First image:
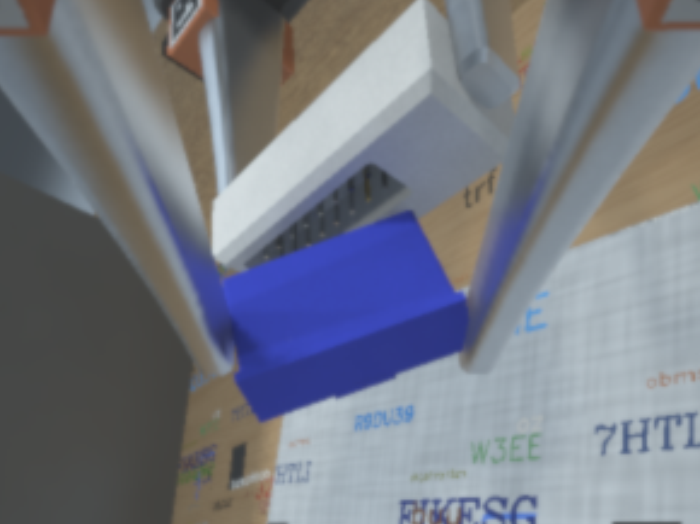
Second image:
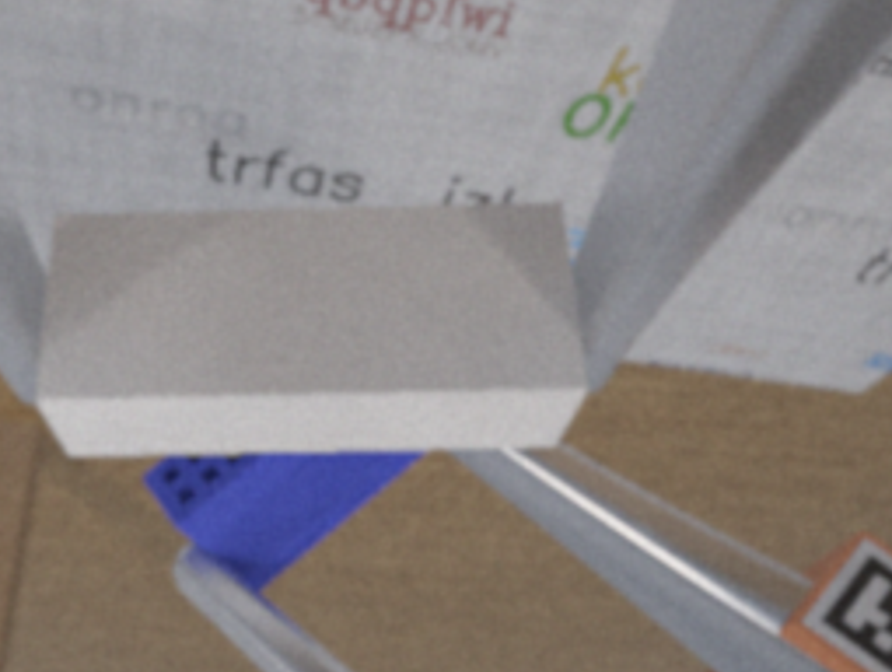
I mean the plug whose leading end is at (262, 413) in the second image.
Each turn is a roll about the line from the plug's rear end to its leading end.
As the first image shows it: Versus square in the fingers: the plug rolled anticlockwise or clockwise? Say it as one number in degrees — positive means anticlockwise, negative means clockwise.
14

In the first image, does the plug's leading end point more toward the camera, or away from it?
away

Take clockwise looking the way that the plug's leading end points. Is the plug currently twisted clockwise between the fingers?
no
